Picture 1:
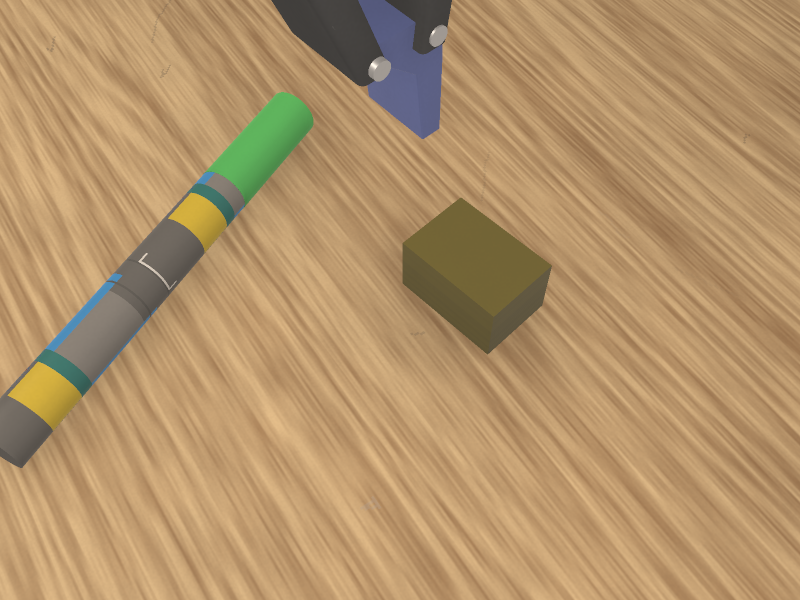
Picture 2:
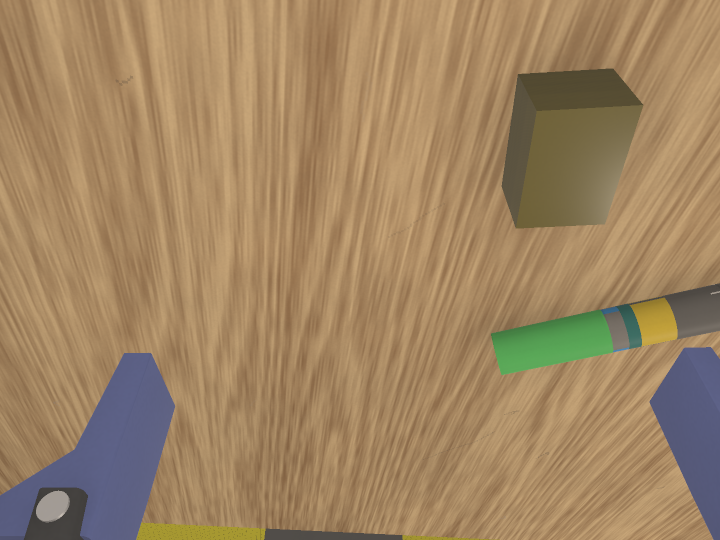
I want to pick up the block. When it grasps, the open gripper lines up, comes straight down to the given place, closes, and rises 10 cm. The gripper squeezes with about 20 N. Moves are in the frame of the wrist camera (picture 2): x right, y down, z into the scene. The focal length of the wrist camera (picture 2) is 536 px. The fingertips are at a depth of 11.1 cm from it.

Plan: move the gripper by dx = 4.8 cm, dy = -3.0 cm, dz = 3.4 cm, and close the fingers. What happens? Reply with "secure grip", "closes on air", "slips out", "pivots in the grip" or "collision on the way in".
closes on air

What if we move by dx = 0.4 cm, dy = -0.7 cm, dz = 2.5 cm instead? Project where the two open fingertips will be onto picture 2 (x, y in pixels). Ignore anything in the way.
(214, 335) and (624, 331)

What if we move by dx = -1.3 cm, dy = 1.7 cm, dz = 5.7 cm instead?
(190, 398) and (520, 395)

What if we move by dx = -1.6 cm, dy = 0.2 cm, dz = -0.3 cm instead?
(80, 396) and (593, 391)

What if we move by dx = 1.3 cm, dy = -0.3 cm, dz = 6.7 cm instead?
(276, 330) and (589, 327)

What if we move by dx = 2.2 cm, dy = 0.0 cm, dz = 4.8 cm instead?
(297, 347) and (647, 344)
